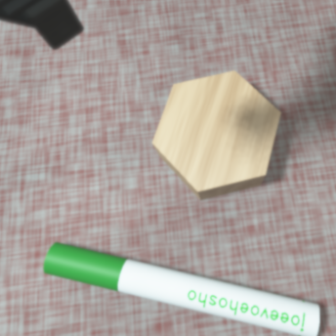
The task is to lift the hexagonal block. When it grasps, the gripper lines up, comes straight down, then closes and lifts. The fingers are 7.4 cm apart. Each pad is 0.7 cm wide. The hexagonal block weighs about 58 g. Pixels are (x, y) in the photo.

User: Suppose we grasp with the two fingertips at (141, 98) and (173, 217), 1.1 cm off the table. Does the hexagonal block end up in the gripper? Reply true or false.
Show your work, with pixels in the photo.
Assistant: Way in: clear.
The fingers overlap it by 1.8 cm from their tips.
They meet a corner or a slope.
That's too steep for friction to hold.
Answer: false
